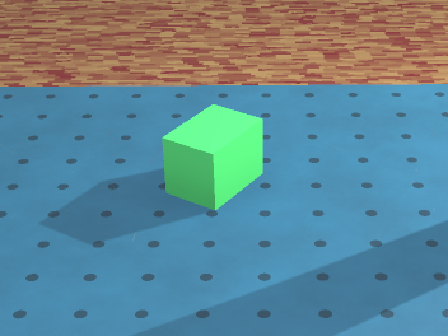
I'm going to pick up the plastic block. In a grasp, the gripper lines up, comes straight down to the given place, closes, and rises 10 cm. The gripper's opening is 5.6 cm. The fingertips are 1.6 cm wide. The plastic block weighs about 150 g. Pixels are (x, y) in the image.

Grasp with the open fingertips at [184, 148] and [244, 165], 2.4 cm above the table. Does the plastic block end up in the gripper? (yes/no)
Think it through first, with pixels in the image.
Way in: clear.
The fingers overlap it by 2.6 cm from their tips.
Width at the pads: 4.8 cm
Once gripped, the pads press on it head-on.
Weight: about 150 g
Center of mass: [214, 155], 0.1 cm horizontally from the middle of where it's gripped
The pads can hold that.
Answer: yes
